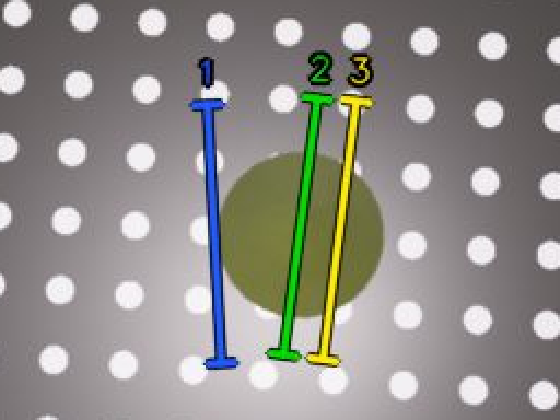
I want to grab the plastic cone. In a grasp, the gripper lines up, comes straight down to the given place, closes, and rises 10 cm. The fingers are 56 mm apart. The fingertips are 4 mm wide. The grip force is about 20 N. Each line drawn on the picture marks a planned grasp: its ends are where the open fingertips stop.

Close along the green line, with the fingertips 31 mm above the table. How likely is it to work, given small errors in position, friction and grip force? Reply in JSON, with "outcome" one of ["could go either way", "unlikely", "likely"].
{"outcome": "likely"}
